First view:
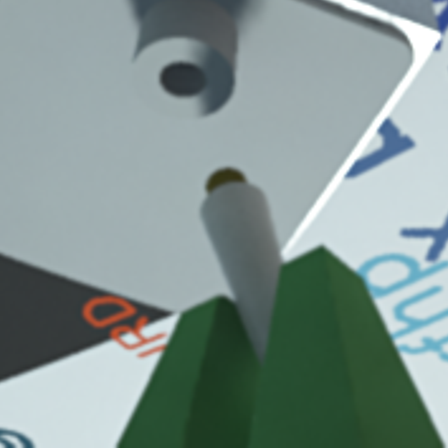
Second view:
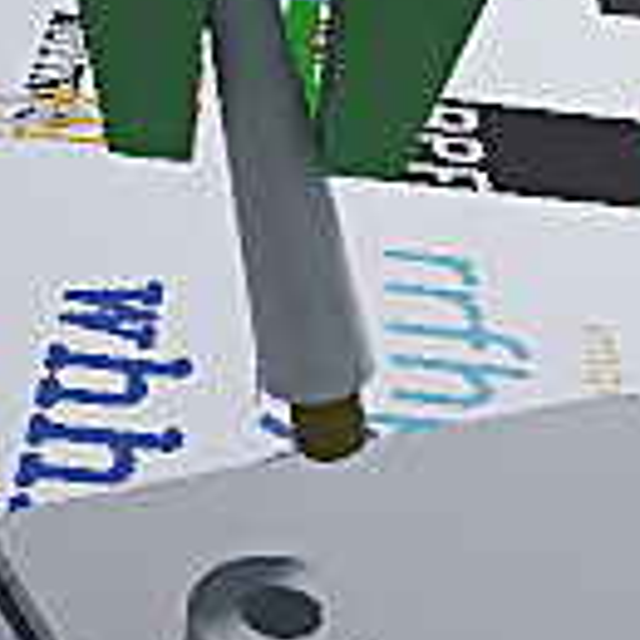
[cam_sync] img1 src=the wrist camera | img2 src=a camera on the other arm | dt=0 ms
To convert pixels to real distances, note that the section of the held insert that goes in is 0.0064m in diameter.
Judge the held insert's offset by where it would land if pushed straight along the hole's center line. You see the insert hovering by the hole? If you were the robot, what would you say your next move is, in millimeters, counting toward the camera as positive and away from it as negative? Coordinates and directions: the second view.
+16 mm
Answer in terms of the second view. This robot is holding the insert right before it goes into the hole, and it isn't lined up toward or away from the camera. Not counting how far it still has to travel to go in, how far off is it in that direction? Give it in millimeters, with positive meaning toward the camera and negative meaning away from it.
-16 mm
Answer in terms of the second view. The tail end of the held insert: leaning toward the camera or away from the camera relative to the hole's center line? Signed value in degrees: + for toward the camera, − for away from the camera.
3
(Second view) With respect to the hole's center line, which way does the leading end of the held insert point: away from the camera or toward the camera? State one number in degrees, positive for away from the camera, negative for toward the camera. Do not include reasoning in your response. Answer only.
3
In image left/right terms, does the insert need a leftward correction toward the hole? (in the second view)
Yes
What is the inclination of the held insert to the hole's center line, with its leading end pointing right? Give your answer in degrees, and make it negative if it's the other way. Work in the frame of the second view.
17
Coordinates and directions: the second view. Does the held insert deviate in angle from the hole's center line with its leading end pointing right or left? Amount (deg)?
Right, 17°
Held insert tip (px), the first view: [225, 184]
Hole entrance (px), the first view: [182, 79]
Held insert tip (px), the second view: [333, 441]
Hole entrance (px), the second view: [281, 612]
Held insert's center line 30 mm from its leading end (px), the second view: [269, 133]
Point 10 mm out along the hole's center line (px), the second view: [296, 515]
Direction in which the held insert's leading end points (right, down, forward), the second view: [0.20, 0.80, 0.56]
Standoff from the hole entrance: 7 mm
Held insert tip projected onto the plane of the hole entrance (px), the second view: [322, 509]
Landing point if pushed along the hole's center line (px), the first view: [228, 151]
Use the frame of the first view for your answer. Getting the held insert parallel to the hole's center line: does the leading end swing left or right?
Right
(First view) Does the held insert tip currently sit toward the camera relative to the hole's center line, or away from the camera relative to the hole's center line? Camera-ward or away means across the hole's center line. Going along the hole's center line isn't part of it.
Away
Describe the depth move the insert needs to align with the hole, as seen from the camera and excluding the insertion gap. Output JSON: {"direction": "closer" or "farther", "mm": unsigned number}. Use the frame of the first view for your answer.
{"direction": "closer", "mm": 14}
